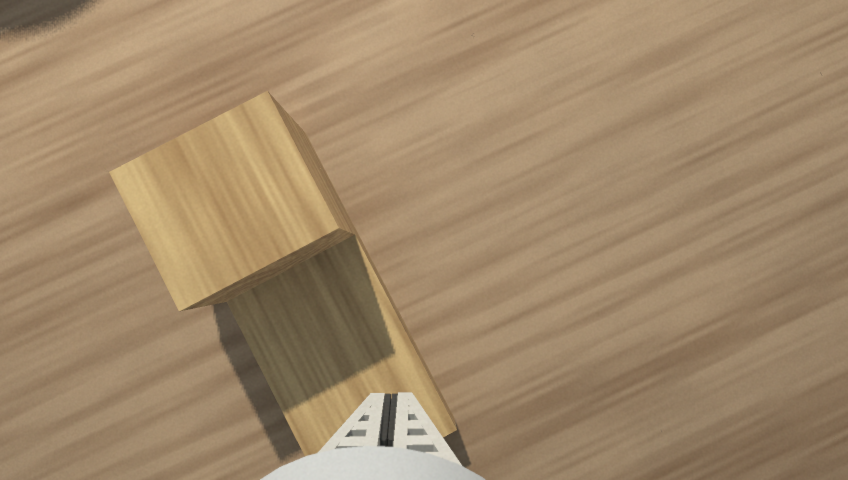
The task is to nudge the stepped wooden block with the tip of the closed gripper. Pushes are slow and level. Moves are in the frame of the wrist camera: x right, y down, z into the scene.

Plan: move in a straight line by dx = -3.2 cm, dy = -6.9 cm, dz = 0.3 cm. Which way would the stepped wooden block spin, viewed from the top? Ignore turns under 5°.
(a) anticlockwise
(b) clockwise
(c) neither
a

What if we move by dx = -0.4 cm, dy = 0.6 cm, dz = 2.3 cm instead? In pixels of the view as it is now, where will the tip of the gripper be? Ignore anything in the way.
(384, 394)
